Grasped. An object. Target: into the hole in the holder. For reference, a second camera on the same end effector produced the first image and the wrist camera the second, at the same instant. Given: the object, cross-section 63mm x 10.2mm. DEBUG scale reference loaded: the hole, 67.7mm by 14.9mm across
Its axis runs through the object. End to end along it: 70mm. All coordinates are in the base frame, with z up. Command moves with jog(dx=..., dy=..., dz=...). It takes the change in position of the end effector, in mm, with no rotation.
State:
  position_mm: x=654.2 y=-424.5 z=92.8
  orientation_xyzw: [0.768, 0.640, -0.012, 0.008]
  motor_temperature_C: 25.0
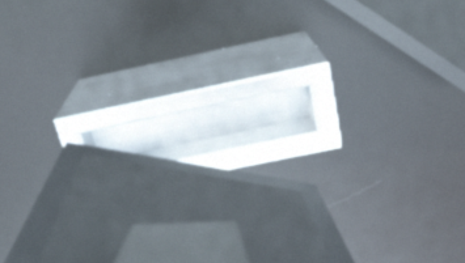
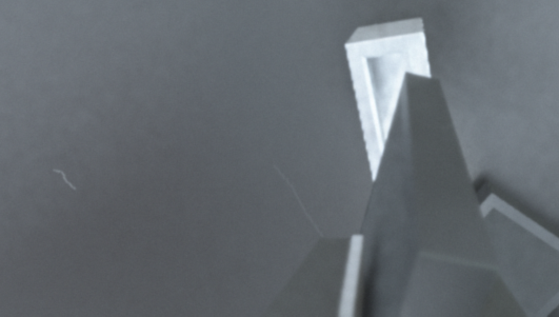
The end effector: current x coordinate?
654.2 mm

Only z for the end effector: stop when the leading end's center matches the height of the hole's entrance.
jog(dx=0.0, dy=0.0, dz=-20.7)

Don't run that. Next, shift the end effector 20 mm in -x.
jog(dx=-20.0, dy=0.0, dz=0.0)
